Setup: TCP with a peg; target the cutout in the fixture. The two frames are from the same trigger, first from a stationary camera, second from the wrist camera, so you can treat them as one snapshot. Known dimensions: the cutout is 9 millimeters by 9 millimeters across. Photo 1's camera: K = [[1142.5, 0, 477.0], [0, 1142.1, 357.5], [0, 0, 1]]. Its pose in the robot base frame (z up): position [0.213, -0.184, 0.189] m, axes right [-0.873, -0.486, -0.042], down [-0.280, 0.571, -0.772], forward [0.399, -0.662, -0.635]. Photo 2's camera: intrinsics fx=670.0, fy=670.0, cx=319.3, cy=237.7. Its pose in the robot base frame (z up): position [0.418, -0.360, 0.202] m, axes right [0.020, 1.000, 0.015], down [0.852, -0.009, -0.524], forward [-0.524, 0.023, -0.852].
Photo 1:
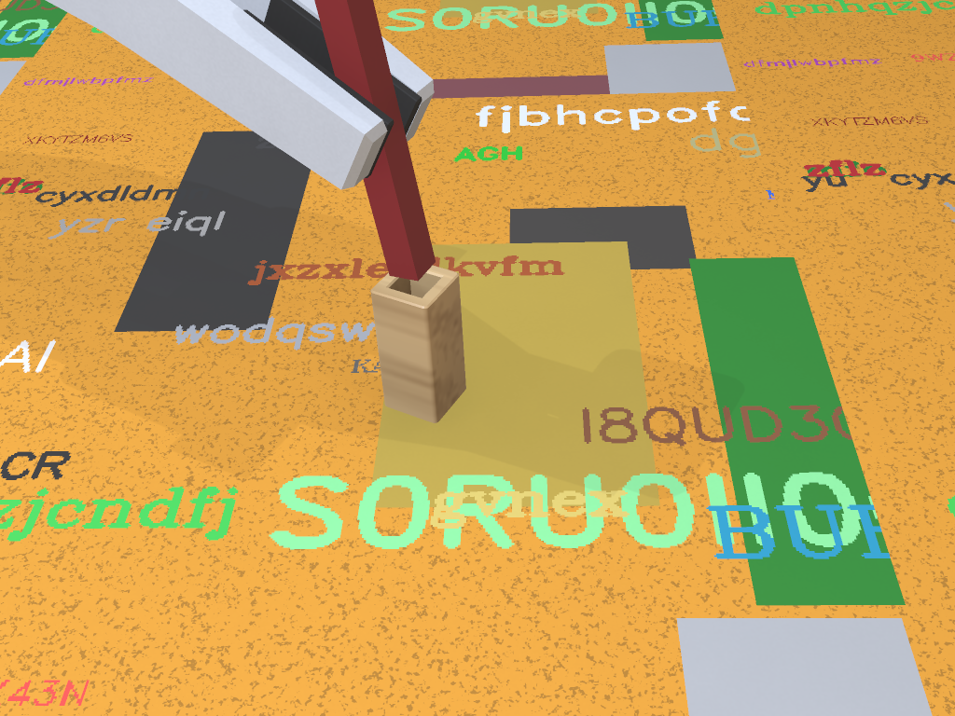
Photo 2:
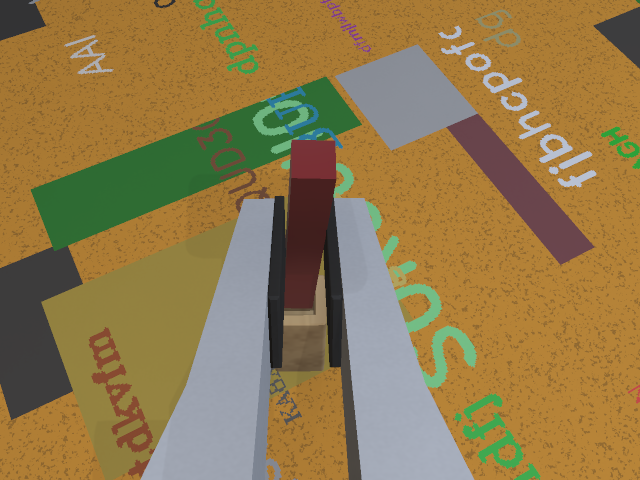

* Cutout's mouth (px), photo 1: (415, 281)
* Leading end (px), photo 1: (412, 268)
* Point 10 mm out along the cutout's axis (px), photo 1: (411, 245)
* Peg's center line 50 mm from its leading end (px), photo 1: (361, 67)
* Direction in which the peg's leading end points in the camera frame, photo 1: [0.17, 0.77, 0.62]
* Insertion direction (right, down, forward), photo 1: [0.04, 0.77, 0.63]
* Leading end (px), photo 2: (297, 294)
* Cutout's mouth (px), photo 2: (298, 299)
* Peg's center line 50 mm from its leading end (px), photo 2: (307, 211)
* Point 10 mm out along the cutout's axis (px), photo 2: (297, 282)
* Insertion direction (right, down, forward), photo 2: [-0.01, 0.52, 0.85]
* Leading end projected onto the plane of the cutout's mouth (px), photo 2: (297, 300)
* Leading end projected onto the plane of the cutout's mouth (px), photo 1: (413, 280)
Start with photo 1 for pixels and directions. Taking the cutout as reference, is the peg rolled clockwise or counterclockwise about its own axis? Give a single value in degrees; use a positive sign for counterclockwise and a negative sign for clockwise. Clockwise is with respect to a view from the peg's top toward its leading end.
0
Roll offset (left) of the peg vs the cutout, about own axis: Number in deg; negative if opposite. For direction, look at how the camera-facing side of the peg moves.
0
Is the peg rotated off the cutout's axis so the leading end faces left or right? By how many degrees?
Right, 7°
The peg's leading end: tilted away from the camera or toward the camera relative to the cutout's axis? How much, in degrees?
Toward, 1°
